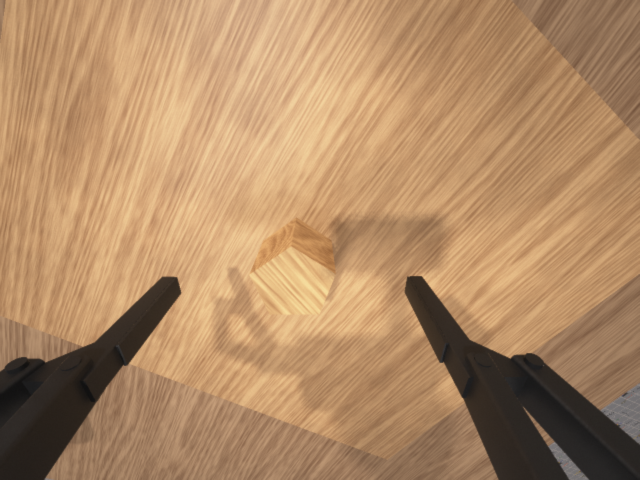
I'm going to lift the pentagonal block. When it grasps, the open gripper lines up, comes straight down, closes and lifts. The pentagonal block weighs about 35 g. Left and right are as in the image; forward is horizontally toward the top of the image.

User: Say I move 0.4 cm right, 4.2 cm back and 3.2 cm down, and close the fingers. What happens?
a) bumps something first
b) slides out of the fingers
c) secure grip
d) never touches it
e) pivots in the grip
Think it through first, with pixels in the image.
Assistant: Open fingertips: [223, 310] and [387, 309]
Their height above the table: 2.7 cm
Way in: clear.
Between the pads: nothing. They close 0.5 cm to the side of it.
Answer: d

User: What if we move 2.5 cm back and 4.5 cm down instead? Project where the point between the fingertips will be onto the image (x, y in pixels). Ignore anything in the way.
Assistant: [300, 276]

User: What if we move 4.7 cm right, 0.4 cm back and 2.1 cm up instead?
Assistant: [406, 323]

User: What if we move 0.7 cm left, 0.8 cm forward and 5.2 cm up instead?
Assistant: [251, 371]
